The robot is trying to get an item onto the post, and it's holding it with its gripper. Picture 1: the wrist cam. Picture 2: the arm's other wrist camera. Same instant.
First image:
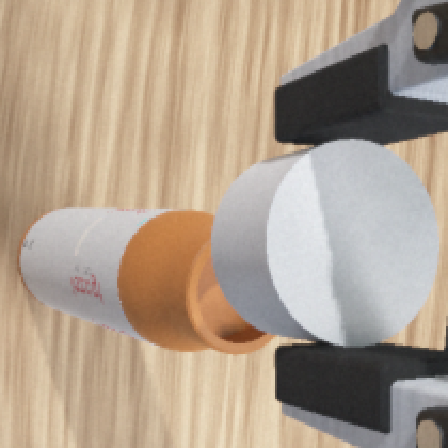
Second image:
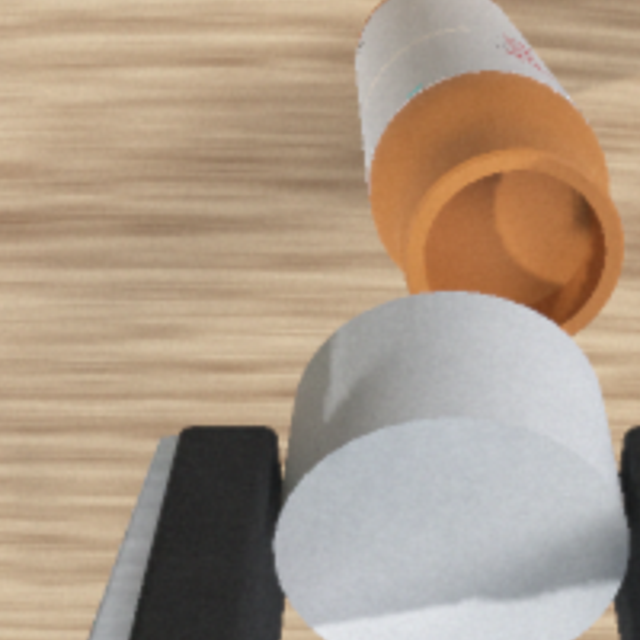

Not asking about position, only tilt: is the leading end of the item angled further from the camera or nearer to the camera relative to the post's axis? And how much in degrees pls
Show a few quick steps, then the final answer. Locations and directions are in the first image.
Leading end at [294, 246]
20 mm back along its center line: [357, 242]
If it were straight, that would be at [369, 252]
The difference has a component of 12.2 px nearer to the camera
At about 4.79 px/mm, that's 12.2 / 4.79 = 2.5 mm
Its rear end leans asin(2.5 / 20) = 7° that way, so its leading end points further from the camera
So: 7 degrees further
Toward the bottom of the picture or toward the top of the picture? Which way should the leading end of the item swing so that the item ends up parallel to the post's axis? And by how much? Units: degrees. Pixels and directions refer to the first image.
3 degrees up
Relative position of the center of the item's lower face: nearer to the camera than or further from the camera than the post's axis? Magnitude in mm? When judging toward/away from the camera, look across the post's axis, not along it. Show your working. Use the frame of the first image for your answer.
The first image: leading end at [294, 246], post at [243, 291]
The second image: leading end at [448, 423], post at [515, 257]
Let g be the gap along the axis, d the offset away from the first image's camera, and s the offset downward in the first image
s ≈ -9.9 mm
In the first image it looks 7.4 mm out along the axis: 0.55 g + 0.84 d + 0.05 s = 7.4
In the second image it looks 13.7 mm out along the axis: 0.4 g - 0.81 d + 0.43 s = 13.7
Solving: g = 27.5 mm, d = -8.6 mm
So: 8.6 mm nearer
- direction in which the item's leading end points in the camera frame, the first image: [-0.50, 0.00, 0.87]
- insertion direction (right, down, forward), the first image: [-0.60, -0.08, 0.80]
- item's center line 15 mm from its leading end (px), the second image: [451, 519]
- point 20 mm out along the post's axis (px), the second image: [542, 327]
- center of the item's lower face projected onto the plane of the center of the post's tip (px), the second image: [427, 313]
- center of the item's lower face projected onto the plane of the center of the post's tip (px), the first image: [215, 239]
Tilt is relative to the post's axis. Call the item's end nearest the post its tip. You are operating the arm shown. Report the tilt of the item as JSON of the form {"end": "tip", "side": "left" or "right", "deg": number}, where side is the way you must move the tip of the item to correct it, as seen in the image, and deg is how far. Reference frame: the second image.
{"end": "tip", "side": "left", "deg": 6}
